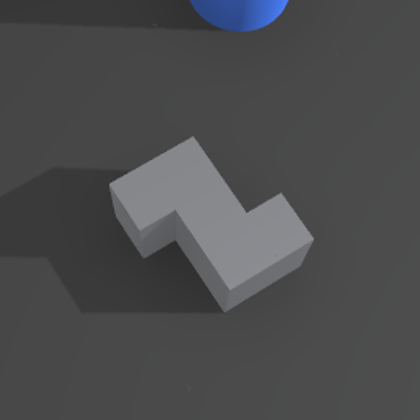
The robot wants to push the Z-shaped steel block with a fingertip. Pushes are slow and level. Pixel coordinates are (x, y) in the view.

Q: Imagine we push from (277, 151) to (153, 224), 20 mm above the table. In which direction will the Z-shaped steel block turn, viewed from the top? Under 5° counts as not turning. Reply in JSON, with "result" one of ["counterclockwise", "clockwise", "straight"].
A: {"result": "counterclockwise"}
